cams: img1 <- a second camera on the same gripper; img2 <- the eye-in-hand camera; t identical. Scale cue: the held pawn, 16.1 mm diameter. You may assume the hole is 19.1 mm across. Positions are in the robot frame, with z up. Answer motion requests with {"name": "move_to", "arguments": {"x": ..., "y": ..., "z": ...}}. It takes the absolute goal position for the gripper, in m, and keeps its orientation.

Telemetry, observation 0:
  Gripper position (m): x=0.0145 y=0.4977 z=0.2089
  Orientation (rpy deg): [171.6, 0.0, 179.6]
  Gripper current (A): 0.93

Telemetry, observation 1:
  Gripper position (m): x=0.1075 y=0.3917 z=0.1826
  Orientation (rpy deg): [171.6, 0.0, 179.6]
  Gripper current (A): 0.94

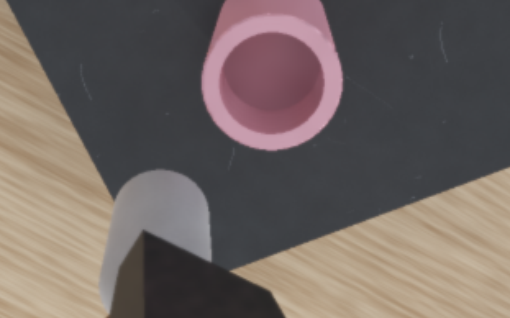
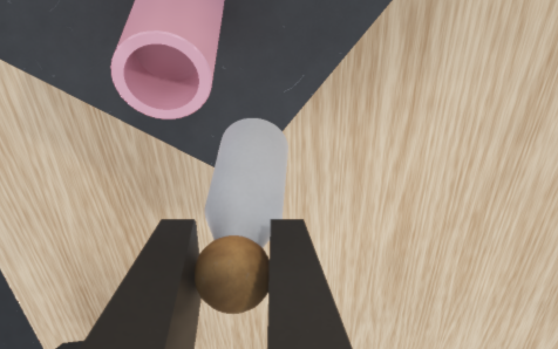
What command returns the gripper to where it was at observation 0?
{"name": "move_to", "arguments": {"x": 0.0145, "y": 0.4977, "z": 0.2089}}
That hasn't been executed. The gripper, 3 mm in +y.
{"name": "move_to", "arguments": {"x": 0.1075, "y": 0.3947, "z": 0.1826}}
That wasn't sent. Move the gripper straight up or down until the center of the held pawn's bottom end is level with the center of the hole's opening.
{"name": "move_to", "arguments": {"x": 0.1075, "y": 0.3917, "z": 0.1628}}
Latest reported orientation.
[171.6, 0.0, 179.6]
